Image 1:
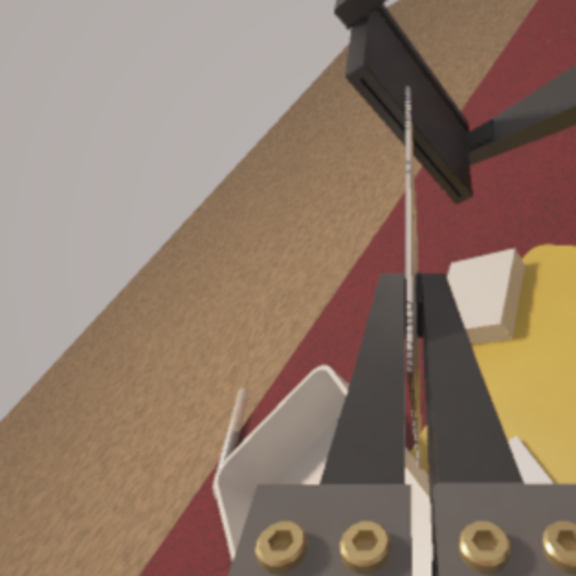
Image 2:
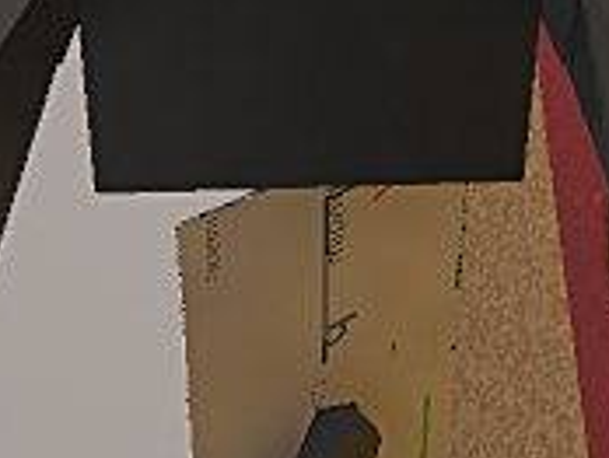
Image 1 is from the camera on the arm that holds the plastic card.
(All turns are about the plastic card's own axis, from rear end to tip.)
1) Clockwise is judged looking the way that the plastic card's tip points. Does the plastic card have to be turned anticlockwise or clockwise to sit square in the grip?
Clockwise

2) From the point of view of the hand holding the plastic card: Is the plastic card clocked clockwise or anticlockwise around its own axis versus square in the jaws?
Anticlockwise

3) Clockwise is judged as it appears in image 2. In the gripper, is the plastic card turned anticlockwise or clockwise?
Clockwise

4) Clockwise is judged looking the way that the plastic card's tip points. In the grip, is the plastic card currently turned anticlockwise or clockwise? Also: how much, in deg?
Anticlockwise, 3°
